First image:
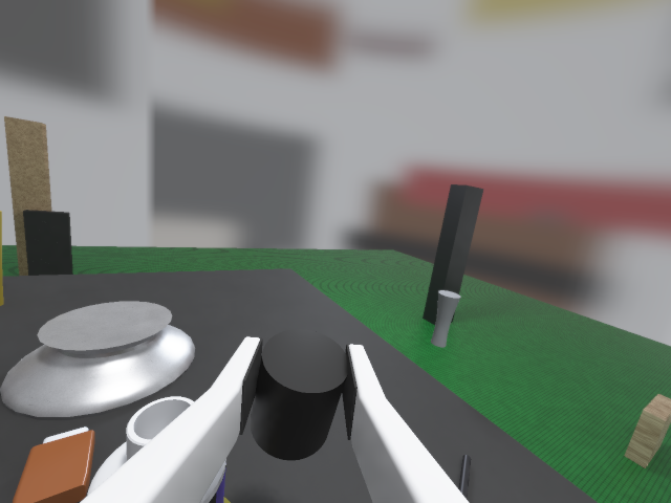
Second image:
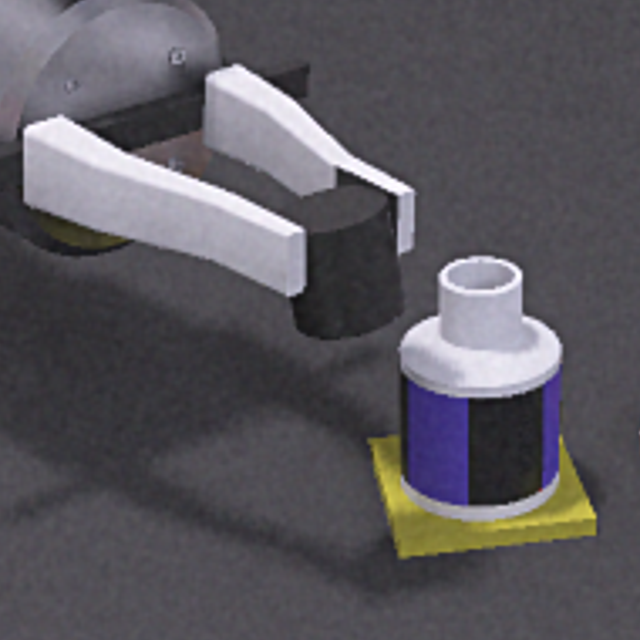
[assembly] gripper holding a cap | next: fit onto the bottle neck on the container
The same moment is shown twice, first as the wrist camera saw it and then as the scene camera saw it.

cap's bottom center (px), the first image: [290, 419]
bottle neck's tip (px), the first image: [164, 417]
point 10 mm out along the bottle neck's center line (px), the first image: [165, 393]
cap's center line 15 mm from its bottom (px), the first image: [298, 388]
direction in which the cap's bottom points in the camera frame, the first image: [-0.24, 0.91, 0.33]
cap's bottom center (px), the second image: [351, 314]
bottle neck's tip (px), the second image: [480, 275]
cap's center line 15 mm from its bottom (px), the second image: [340, 259]
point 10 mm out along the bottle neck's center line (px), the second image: [481, 240]
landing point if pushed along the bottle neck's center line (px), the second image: [351, 328]
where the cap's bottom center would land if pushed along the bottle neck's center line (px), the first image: [289, 429]

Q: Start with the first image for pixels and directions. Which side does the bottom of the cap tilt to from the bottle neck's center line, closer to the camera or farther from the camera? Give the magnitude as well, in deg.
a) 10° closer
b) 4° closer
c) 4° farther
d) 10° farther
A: d

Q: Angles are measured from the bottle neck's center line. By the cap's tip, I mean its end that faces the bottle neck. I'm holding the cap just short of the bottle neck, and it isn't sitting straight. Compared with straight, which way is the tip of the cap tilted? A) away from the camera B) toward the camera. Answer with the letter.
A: A

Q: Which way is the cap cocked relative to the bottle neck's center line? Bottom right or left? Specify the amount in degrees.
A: 3° left
